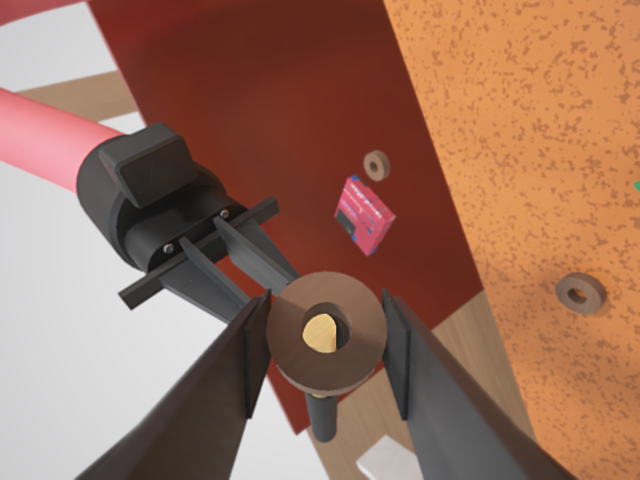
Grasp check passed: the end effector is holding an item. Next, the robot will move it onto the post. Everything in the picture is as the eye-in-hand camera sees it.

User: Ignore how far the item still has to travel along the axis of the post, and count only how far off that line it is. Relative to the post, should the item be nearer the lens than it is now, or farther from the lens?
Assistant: Farther

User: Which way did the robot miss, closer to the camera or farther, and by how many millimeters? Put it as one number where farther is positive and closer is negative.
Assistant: -12 mm

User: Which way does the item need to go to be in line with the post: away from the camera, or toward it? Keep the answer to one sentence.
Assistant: It needs to go away from the camera.

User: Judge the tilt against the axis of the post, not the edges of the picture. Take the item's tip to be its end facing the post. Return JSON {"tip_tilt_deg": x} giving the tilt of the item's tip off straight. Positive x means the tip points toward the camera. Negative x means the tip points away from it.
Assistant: {"tip_tilt_deg": -9}

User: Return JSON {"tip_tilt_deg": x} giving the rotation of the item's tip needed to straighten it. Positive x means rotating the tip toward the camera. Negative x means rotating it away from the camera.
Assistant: {"tip_tilt_deg": 9}

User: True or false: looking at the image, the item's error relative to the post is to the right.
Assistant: True

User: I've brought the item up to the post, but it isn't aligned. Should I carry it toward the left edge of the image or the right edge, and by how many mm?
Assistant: The left edge, 3 mm

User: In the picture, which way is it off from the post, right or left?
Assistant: right
